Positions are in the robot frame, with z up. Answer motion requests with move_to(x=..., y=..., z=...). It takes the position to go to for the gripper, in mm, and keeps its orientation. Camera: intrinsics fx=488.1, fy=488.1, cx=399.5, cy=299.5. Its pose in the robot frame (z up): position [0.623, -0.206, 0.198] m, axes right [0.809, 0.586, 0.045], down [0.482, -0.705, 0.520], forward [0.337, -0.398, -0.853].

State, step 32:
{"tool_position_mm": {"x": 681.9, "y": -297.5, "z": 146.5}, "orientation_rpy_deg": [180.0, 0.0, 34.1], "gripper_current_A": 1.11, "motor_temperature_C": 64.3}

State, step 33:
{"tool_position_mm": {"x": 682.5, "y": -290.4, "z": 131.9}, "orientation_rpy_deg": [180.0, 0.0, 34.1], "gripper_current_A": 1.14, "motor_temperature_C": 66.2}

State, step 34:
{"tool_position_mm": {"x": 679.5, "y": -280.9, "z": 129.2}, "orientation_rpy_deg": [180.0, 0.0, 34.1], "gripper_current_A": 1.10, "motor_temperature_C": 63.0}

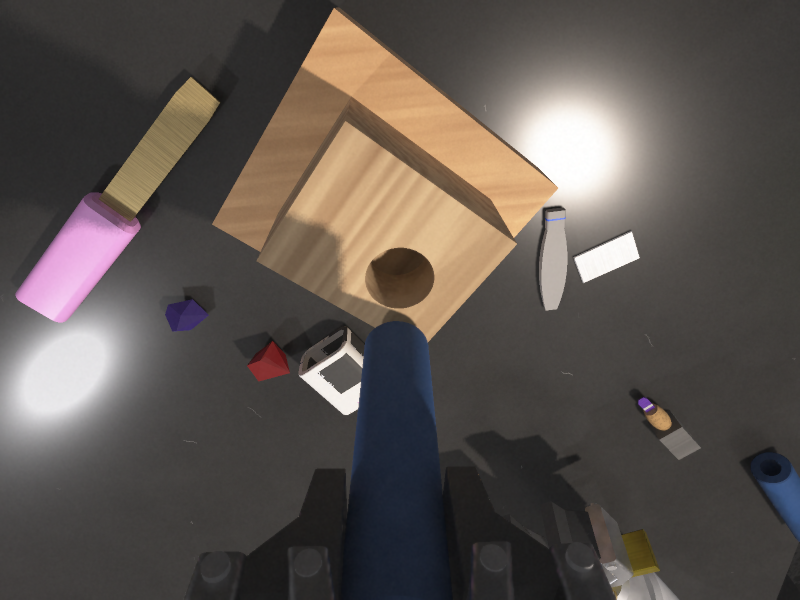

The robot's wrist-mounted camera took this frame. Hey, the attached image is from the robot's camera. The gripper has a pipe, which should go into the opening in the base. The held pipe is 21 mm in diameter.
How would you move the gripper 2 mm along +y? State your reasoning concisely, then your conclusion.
Now at {"x": 679.5, "y": -280.9, "z": 129.2}
Move by {"x": 0.0, "y": 2.0, "z": 0.0}
x: 679.5 + 0.0 = 679.5
y: -280.9 + 2.0 = -278.9
z: 129.2 + 0.0 = 129.2
So: move_to(x=679.5, y=-278.9, z=129.2)
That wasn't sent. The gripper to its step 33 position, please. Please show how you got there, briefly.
Now at {"x": 679.5, "y": -280.9, "z": 129.2}
Move by {"x": 3.0, "y": -9.5, "z": 2.7}
x: 679.5 + 3.0 = 682.5
y: -280.9 - 9.5 = -290.4
z: 129.2 + 2.7 = 131.9
So: move_to(x=682.5, y=-290.4, z=131.9)
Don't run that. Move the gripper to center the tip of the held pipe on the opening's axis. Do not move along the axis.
move_to(x=667.0, y=-261.4, z=129.2)
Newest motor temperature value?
63.0 C
